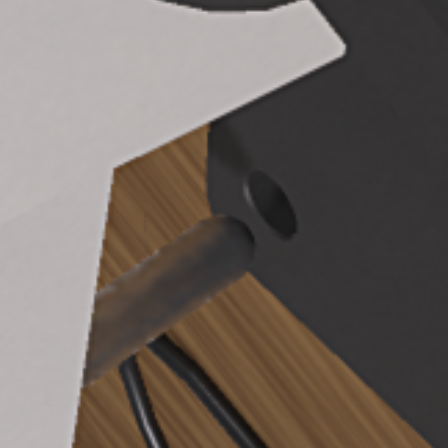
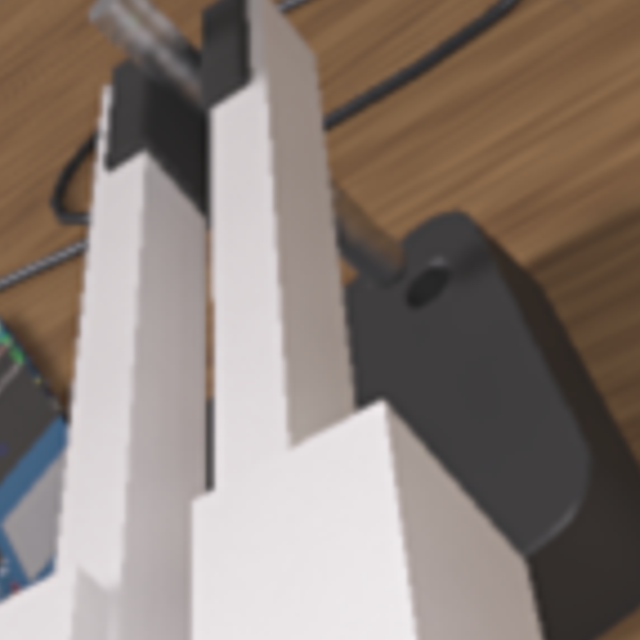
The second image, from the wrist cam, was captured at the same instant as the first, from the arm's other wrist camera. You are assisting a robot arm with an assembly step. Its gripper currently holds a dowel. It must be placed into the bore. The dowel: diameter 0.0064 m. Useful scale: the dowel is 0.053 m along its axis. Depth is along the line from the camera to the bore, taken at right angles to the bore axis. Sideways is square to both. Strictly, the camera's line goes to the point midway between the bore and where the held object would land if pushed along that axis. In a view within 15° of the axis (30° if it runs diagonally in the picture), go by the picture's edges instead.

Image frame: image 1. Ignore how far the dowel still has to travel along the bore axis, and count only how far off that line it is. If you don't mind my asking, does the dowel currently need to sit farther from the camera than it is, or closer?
farther
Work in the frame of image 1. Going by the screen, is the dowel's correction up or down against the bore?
The correction is up on the screen.
